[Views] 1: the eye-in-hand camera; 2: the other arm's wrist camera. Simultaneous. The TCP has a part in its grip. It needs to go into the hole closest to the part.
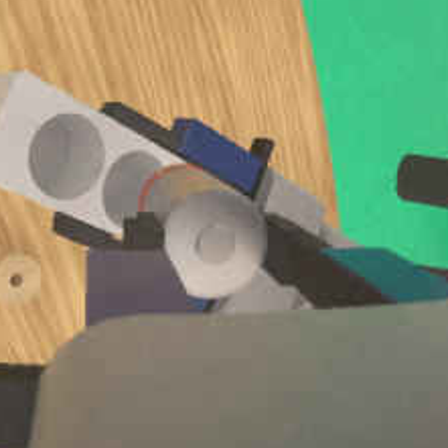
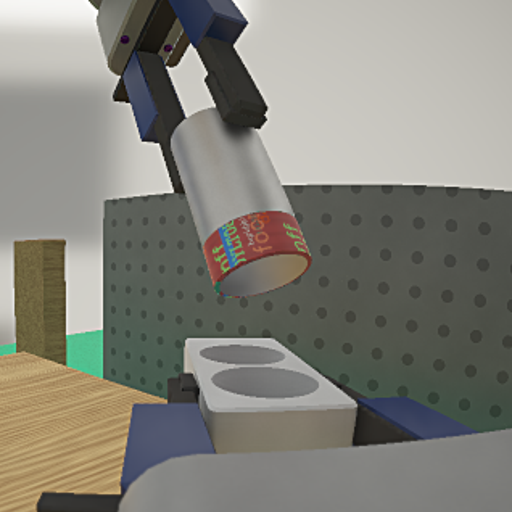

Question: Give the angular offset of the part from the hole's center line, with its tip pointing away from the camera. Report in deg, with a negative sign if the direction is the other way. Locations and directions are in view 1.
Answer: +30
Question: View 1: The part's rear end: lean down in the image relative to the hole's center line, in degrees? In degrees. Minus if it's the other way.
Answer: +8
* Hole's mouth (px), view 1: (136, 190)
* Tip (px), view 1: (180, 205)
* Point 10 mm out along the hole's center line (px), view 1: (149, 194)
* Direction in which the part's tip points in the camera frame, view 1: [0.00, -0.14, 0.99]
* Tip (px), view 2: (264, 276)
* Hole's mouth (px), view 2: (265, 380)
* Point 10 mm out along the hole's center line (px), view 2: (267, 351)
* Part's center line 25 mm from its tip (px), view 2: (241, 212)
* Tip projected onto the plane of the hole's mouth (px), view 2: (259, 378)
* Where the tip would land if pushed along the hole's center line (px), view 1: (131, 191)
